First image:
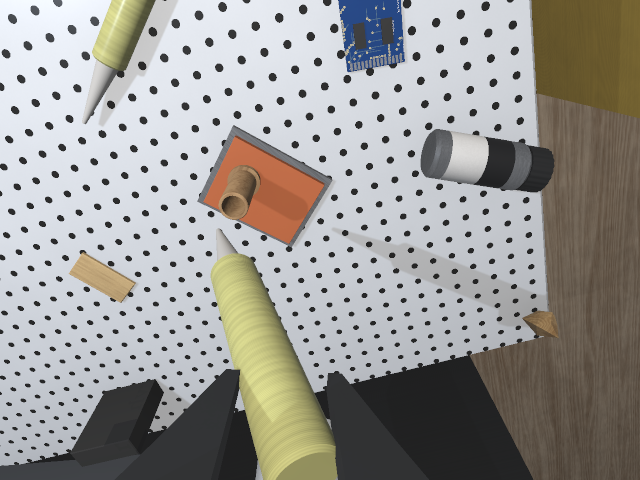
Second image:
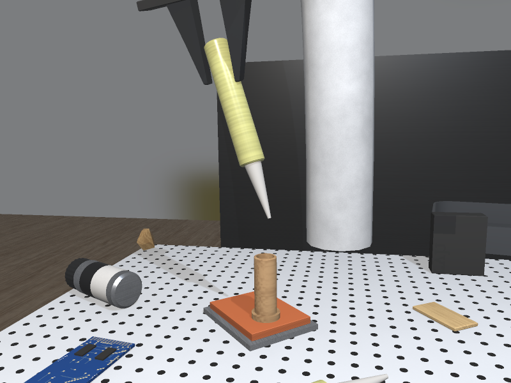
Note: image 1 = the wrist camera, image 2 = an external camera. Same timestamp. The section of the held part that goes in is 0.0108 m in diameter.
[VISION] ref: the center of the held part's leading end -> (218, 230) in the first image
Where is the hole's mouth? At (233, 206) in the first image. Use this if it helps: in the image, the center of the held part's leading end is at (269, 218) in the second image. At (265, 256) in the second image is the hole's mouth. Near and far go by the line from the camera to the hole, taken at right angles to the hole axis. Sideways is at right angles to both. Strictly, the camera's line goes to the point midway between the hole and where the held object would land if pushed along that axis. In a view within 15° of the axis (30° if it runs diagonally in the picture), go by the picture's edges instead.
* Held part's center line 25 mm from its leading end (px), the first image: (228, 258)
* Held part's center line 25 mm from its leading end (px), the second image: (257, 179)
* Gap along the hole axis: 2.45 cm
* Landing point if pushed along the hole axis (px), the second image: (269, 256)
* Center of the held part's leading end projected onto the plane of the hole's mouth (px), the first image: (228, 208)
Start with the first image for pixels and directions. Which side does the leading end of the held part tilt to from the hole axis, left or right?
Left
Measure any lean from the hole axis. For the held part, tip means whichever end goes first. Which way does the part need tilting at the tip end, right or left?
Right
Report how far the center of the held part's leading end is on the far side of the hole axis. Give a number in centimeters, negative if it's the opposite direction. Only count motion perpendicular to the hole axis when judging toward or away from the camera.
0.22
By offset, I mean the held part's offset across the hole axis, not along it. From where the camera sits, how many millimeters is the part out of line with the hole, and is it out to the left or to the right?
1.9 mm, to the left
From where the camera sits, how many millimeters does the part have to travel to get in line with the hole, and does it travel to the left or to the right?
1.9 mm, to the right
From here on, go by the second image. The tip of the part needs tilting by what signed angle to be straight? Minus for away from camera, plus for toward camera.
-10°
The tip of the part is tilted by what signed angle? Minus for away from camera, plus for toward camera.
+10°
